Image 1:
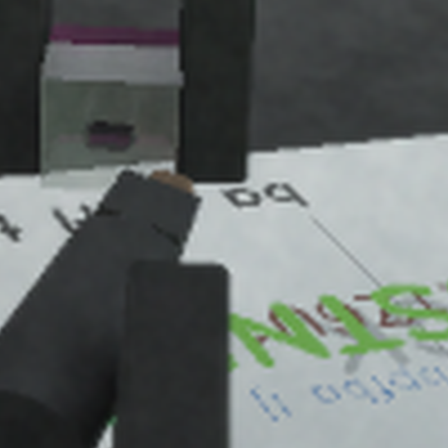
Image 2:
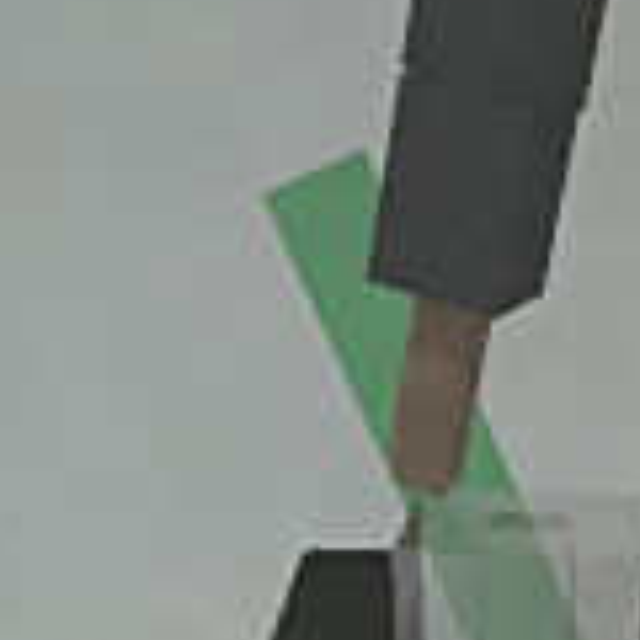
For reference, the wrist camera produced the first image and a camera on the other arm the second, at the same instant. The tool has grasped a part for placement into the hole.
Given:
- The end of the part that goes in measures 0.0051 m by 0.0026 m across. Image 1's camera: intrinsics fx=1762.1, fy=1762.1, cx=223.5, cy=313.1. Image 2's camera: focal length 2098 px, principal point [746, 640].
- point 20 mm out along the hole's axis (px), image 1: [102, 201]

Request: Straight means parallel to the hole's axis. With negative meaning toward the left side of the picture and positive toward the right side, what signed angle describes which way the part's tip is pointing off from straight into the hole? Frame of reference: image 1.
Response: +11°

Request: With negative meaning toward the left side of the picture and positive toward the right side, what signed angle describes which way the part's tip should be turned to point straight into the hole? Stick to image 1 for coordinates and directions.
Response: -11°
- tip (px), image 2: [421, 487]
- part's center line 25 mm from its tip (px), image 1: [127, 256]
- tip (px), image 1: [174, 181]
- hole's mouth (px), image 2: [527, 521]

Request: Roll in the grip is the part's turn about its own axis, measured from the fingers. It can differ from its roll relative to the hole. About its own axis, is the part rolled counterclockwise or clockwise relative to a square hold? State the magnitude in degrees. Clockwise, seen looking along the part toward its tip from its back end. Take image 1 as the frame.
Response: 16 degrees clockwise

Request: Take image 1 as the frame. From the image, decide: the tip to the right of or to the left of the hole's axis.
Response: right

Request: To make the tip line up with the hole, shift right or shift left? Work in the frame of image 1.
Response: left

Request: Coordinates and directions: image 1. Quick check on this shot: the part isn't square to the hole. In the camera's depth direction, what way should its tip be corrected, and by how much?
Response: Toward the camera, 2°

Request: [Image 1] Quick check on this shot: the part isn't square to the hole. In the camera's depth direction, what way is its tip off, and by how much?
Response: Away from the camera, 2°
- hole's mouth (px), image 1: [109, 136]
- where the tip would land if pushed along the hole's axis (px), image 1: [174, 179]

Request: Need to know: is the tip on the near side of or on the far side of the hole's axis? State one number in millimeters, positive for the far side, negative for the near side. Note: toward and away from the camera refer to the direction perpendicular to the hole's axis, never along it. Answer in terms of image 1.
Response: +4.5

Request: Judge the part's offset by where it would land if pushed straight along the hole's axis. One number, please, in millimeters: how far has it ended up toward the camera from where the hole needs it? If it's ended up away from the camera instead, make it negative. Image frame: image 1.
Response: -4.5 mm
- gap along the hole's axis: 0.5 mm

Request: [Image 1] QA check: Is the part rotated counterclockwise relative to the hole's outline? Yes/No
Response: No

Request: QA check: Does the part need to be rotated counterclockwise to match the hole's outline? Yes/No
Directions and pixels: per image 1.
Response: Yes
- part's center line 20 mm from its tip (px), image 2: [475, 182]
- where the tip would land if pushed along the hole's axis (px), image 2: [421, 494]
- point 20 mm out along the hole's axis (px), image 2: [529, 198]
